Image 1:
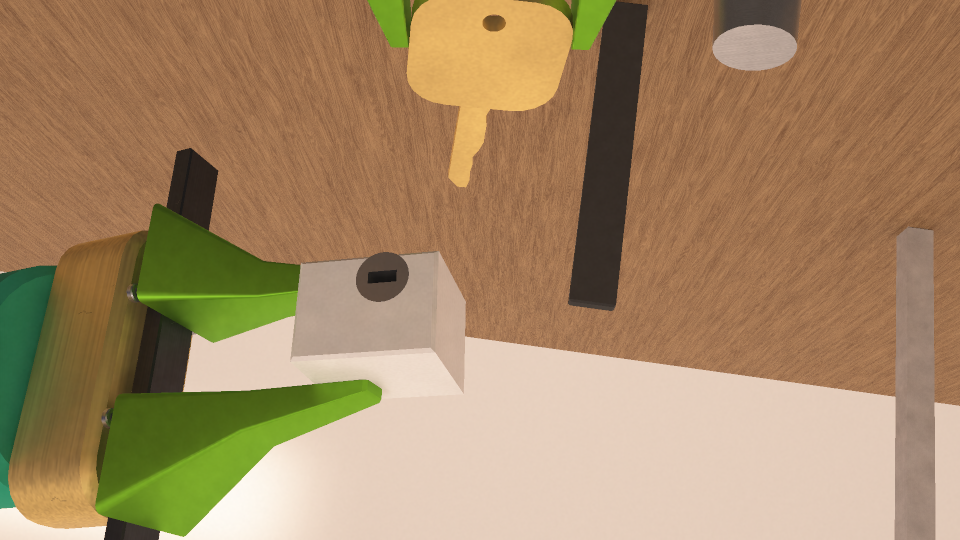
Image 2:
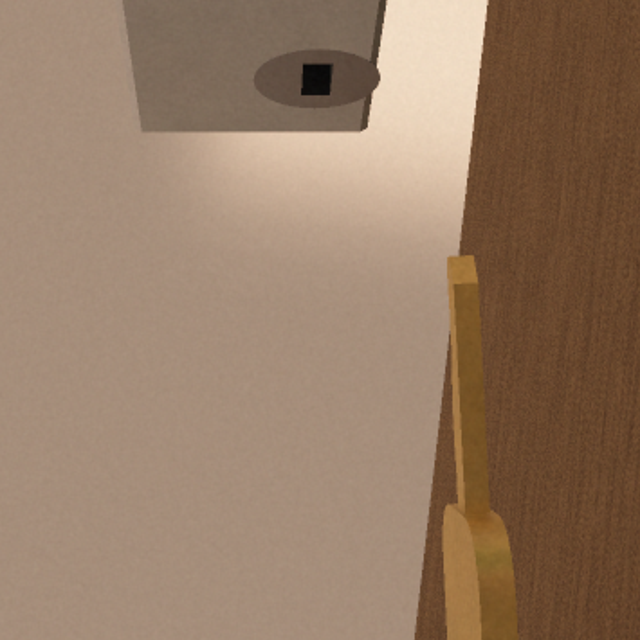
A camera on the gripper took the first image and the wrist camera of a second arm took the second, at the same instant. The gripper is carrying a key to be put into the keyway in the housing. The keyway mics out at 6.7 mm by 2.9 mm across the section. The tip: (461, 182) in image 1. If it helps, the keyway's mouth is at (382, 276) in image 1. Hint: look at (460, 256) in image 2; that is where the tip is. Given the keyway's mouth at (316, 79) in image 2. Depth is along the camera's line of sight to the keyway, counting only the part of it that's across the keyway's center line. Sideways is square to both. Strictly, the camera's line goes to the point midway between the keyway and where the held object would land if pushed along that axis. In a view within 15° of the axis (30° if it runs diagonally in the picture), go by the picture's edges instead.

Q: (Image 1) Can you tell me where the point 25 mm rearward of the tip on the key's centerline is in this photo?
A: (476, 108)
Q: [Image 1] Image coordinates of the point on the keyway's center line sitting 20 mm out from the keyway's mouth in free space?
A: (353, 234)
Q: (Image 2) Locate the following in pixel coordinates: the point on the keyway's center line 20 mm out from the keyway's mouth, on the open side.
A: (319, 270)
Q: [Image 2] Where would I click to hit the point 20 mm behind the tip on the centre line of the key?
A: (469, 441)
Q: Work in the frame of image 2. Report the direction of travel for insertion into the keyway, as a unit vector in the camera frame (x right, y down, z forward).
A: [0.00, -0.95, 0.31]
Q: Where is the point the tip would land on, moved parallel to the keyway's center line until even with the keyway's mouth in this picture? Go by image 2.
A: (456, 165)
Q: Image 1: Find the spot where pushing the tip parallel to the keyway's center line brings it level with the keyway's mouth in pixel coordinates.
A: (472, 206)
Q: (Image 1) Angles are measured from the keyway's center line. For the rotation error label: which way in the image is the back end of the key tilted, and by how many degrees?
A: Right, 18°
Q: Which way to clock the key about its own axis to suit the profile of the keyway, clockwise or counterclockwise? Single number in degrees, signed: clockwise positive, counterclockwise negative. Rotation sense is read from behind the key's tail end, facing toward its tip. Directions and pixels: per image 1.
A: 0
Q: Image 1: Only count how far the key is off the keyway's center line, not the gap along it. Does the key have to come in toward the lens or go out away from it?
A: in
